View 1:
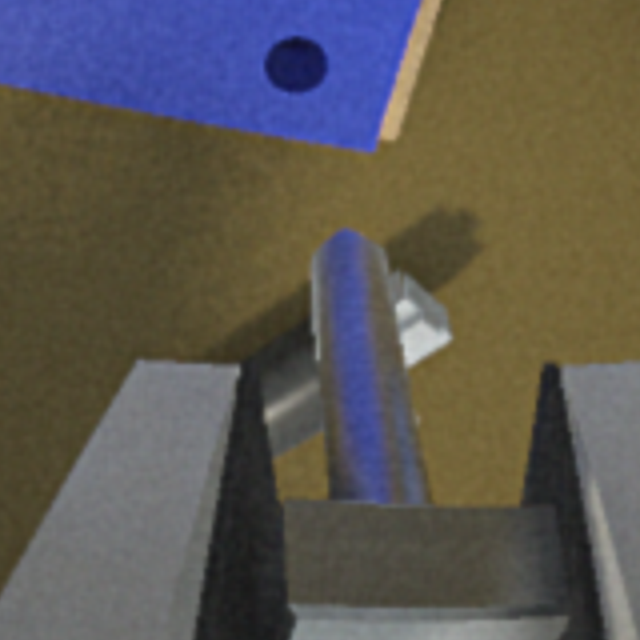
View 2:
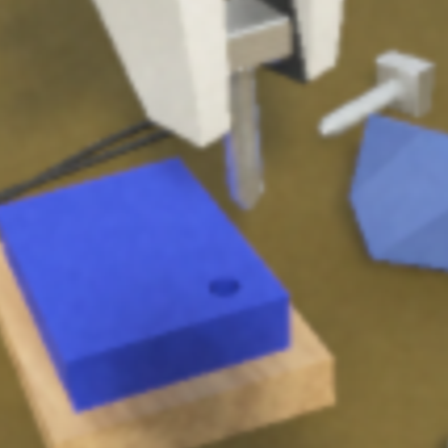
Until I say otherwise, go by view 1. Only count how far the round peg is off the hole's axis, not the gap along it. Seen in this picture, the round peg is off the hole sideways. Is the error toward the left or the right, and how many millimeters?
Toward the right, 2.6 mm
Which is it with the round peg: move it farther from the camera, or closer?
Move it closer to the camera, 5.9 mm.
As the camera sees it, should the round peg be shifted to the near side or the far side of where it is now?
the near side
